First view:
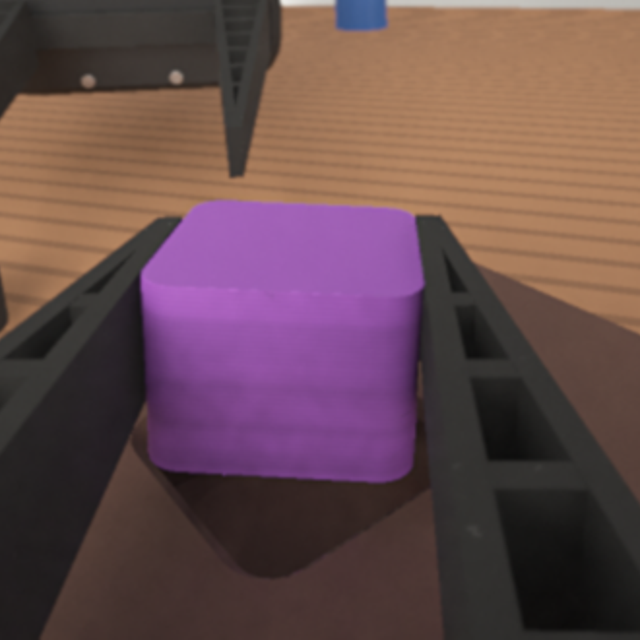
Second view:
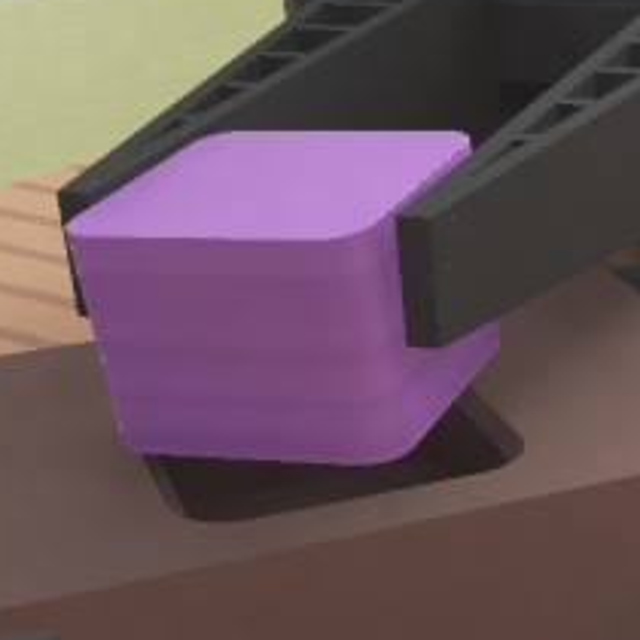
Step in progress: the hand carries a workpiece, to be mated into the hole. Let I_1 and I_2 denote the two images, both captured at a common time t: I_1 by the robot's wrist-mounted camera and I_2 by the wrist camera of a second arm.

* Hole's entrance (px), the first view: [299, 436]
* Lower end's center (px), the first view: [291, 400]
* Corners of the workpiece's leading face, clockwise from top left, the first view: [202, 339], [405, 349], [414, 484], [139, 469]
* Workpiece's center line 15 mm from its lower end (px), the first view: [293, 305]
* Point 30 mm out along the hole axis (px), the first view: [288, 249]
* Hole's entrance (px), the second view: [321, 429]
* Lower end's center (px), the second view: [319, 389]
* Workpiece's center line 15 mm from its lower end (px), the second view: [293, 265]
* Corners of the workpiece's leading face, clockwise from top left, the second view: [107, 451], [254, 324], [511, 332], [397, 467]
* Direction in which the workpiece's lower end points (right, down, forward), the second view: [0.08, 0.86, 0.50]
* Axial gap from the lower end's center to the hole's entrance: 5.5 mm
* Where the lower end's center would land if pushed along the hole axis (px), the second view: [324, 433]
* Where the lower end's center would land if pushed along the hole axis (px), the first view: [293, 432]
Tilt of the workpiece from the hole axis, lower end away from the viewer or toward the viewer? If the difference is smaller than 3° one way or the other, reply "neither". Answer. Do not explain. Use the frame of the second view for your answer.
neither
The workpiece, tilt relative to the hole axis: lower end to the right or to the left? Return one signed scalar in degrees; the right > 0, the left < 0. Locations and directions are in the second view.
+4.7
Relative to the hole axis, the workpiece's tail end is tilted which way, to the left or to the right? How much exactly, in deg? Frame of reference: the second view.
4.7° left
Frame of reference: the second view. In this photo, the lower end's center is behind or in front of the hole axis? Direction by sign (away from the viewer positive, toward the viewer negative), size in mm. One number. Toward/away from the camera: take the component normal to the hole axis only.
-1.3
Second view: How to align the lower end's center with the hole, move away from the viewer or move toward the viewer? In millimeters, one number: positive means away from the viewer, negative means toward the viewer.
+1.3
